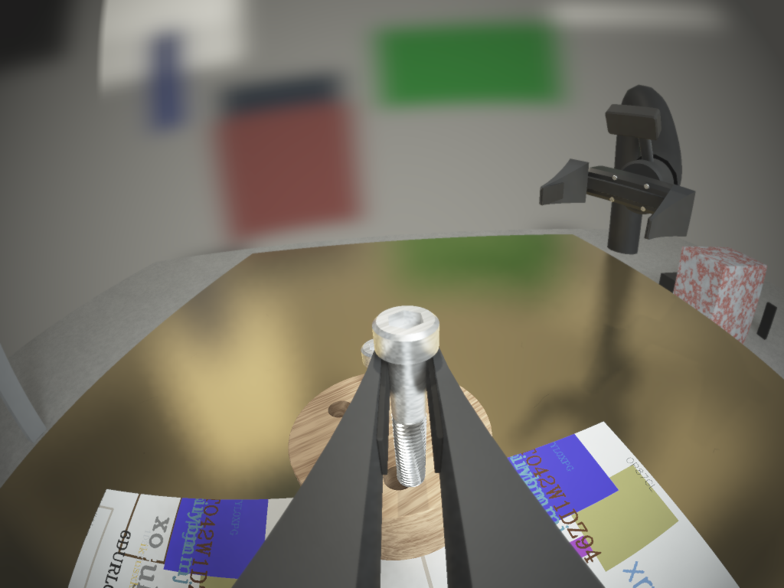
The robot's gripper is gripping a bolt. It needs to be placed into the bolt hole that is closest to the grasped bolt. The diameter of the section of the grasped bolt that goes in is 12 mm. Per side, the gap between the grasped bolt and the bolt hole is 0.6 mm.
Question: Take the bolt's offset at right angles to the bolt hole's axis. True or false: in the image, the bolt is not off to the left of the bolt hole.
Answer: True
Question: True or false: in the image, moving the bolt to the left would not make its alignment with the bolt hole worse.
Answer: True
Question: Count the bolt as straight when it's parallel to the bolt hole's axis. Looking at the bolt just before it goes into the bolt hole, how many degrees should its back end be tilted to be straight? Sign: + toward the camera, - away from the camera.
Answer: -2°
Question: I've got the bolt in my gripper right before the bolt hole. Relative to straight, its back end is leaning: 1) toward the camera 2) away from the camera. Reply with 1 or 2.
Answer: 1
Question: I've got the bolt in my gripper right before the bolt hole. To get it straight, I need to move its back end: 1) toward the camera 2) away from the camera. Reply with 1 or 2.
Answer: 2
